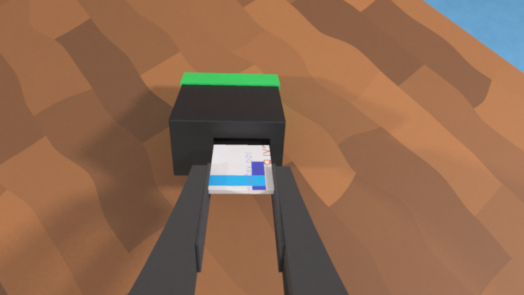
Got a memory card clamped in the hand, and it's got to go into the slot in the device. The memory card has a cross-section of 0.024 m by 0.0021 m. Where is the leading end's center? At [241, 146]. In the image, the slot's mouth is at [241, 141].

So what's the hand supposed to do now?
It's lined up and straight, so slide it straight in.
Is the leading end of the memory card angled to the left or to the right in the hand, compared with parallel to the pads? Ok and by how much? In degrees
0 degrees
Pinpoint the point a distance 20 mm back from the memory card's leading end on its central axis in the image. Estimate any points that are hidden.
[241, 173]
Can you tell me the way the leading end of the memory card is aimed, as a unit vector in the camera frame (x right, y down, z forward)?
[-0.04, -0.51, 0.86]
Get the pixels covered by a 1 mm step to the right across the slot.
2.2
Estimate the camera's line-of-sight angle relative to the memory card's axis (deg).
31
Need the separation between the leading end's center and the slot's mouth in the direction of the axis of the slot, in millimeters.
4.5
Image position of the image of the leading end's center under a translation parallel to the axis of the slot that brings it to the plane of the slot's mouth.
[241, 141]
